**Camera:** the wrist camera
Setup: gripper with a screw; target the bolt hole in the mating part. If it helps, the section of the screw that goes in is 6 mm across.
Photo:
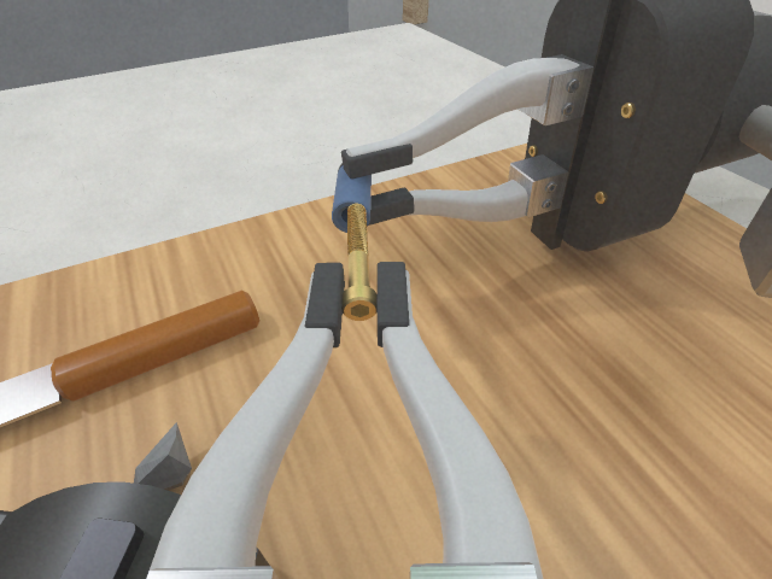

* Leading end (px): (356, 210)
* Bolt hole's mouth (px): (350, 218)
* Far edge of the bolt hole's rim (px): (350, 226)
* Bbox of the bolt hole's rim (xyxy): [341, 209, 360, 226]
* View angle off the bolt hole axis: 33°
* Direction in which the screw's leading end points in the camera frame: [-0.07, -0.73, 0.68]
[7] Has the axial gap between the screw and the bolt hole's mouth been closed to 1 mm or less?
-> Yes
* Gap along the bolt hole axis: 0.0004 m
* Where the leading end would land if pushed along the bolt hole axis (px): (356, 209)
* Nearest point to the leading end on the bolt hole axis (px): (350, 218)
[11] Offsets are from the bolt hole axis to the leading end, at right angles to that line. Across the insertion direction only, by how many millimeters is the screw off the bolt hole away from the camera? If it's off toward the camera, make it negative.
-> -3.3 mm
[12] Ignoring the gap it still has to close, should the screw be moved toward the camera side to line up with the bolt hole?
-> No
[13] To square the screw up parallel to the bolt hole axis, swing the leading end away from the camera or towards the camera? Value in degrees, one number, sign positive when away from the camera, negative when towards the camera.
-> 4
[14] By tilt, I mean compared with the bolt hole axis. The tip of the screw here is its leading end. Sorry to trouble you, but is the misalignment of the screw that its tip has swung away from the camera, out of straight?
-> No
